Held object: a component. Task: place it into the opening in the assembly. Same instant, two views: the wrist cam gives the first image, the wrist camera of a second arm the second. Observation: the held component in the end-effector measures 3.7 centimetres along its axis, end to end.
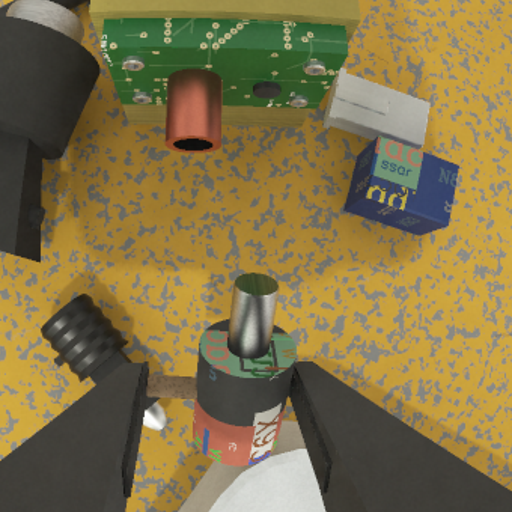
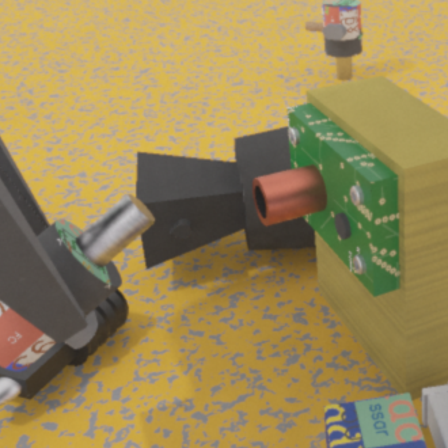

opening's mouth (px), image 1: x=193, y=144
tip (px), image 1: x=256, y=283
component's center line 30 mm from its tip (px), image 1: x=238, y=410
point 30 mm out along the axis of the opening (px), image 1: x=190, y=296
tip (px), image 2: x=141, y=207
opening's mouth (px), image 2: x=260, y=202
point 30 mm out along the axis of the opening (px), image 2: x=127, y=235
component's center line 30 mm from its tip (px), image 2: x=22, y=310
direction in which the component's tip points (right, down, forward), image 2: [0.74, -0.66, 0.10]
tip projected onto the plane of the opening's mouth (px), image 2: x=274, y=175
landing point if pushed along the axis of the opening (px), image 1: x=256, y=126

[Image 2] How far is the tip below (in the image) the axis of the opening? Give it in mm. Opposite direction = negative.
-4.9

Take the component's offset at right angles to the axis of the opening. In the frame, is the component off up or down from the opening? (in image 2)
up

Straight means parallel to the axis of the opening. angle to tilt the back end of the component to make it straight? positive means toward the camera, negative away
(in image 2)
+20.0°

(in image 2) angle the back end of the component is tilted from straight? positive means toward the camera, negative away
-20.0°

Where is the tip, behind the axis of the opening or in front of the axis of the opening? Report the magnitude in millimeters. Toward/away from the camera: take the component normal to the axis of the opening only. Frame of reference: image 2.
in front, 15.6 mm

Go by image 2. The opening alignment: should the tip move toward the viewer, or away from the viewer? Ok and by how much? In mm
away, 15.6 mm

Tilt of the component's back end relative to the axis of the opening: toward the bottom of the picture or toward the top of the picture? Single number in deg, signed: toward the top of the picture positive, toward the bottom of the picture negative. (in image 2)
-27.8

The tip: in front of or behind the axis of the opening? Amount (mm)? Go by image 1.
in front, 11.3 mm

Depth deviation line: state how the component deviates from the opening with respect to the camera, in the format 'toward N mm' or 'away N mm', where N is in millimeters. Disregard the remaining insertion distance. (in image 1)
toward 11.3 mm
